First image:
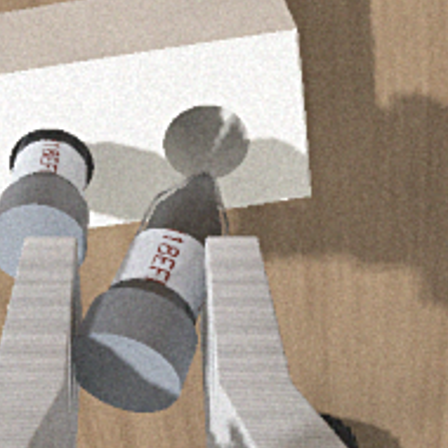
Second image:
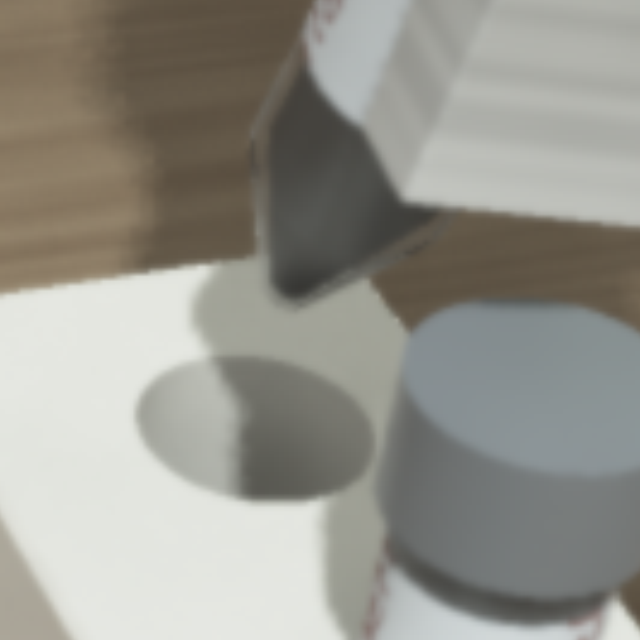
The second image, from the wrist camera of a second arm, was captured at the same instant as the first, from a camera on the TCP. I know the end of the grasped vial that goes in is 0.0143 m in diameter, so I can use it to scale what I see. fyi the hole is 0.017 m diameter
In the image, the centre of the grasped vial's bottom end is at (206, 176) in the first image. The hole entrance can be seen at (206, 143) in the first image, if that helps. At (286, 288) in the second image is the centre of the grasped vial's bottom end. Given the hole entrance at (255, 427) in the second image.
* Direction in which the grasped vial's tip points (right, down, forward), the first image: [0.30, -0.54, 0.79]
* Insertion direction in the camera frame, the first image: [0.00, -0.47, 0.89]
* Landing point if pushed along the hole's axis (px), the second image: (257, 434)
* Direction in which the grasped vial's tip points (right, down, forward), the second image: [-0.21, 0.53, 0.82]
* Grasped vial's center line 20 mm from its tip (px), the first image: (176, 248)
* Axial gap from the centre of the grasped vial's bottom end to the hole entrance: 0.0125 m
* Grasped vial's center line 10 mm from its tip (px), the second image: (338, 197)
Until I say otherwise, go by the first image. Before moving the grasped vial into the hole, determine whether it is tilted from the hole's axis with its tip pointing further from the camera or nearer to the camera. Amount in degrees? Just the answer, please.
4° nearer
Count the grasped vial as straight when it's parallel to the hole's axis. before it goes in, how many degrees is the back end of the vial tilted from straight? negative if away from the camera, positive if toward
-4°
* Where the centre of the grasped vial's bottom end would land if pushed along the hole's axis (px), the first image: (202, 143)
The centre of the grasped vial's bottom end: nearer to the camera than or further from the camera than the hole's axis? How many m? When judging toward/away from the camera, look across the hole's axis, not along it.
0.0001 m nearer
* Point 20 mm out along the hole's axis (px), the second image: (301, 190)
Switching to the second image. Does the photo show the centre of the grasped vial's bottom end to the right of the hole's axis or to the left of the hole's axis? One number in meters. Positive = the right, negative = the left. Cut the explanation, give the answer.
0.0002
